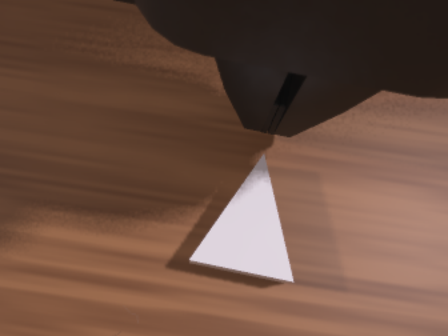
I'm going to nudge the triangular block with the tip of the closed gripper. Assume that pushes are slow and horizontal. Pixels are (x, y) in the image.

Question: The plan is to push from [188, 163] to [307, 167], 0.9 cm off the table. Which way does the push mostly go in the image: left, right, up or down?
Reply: right

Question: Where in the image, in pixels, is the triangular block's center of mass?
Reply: [246, 233]

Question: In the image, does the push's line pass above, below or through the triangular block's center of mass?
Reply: Above it

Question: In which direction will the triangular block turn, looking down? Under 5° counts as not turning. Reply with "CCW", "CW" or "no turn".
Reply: CW
